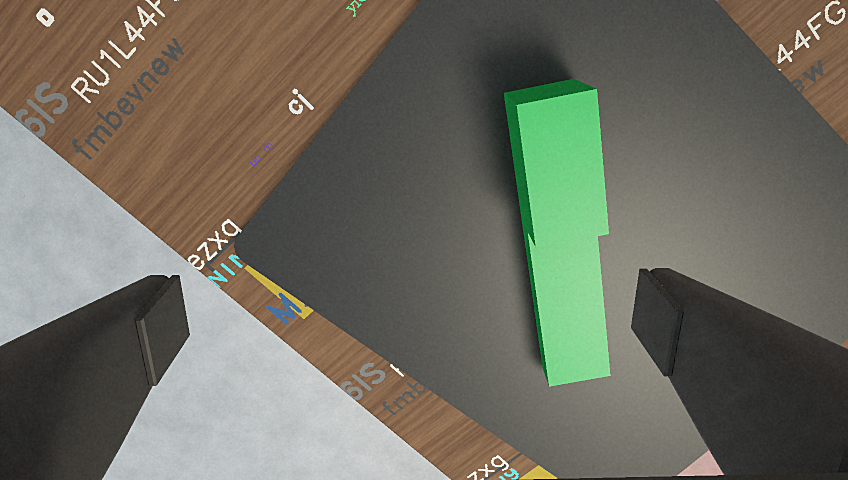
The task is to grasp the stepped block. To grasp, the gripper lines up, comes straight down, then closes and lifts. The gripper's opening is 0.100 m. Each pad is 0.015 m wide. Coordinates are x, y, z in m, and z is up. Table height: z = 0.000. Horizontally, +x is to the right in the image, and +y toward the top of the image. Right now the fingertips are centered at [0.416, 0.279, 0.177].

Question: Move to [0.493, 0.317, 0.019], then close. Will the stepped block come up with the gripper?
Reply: No

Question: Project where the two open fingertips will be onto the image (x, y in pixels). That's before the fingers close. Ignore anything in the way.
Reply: [468, 60] and [689, 59]

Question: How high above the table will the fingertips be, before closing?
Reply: 0.019 m

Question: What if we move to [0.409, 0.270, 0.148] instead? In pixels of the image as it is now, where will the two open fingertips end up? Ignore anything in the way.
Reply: [200, 285] and [567, 280]

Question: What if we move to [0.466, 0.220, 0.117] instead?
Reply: [413, 371] and [692, 366]

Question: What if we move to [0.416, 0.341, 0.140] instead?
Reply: [200, 3] and [613, 1]
